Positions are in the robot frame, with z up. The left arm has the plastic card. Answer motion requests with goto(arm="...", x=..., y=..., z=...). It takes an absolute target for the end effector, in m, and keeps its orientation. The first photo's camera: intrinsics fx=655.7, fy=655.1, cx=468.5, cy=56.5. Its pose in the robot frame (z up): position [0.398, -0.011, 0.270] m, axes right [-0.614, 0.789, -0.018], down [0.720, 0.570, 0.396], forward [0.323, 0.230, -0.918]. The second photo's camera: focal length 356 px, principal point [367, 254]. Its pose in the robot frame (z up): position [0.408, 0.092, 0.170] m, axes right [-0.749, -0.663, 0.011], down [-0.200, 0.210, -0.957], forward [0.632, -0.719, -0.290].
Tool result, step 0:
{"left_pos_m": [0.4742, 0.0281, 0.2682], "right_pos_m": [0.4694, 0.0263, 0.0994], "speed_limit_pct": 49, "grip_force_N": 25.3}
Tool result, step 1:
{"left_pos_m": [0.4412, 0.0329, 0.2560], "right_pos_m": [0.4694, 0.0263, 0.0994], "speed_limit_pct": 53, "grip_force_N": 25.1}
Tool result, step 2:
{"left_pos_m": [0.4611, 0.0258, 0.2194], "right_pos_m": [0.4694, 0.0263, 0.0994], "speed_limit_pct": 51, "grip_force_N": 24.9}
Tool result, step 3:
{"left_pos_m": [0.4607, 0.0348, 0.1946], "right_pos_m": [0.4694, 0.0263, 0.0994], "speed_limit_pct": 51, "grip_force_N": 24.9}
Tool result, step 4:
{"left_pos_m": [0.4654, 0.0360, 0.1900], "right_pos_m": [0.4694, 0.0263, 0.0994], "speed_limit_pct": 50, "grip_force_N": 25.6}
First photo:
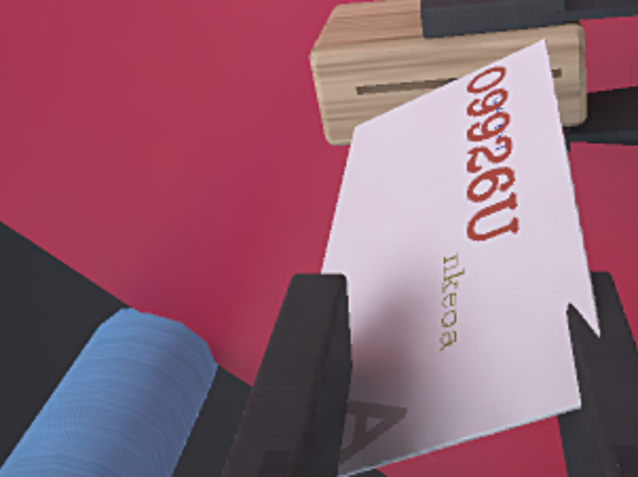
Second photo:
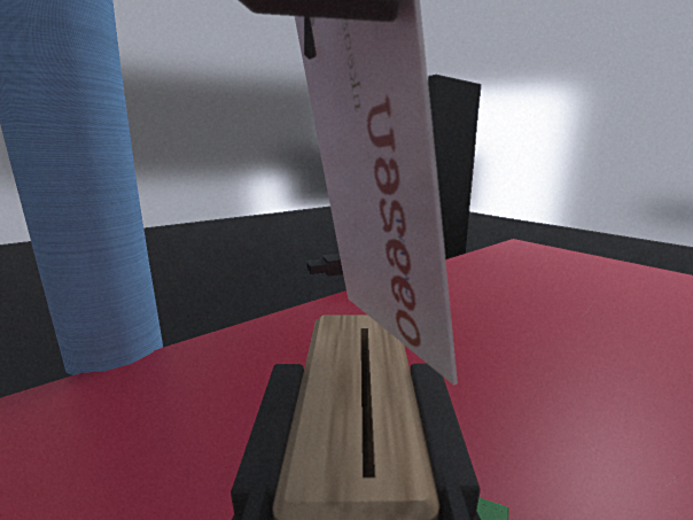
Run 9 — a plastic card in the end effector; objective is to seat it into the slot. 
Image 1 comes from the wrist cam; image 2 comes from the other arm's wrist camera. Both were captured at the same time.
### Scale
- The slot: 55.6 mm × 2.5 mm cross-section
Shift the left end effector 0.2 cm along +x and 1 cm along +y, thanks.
goto(arm="left", x=0.4674, y=0.0460, z=0.1900)
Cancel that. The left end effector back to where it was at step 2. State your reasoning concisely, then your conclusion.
Now at [0.4654, 0.0360, 0.1900]
Move by [-0.0043, -0.0102, 0.0294]
x: 0.4654 - 0.0043 = 0.4611
y: 0.0360 - 0.0102 = 0.0258
z: 0.1900 + 0.0294 = 0.2194
Answer: goto(arm="left", x=0.4611, y=0.0258, z=0.2194)
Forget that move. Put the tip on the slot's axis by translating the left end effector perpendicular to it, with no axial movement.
goto(arm="left", x=0.4680, y=0.0419, z=0.1899)
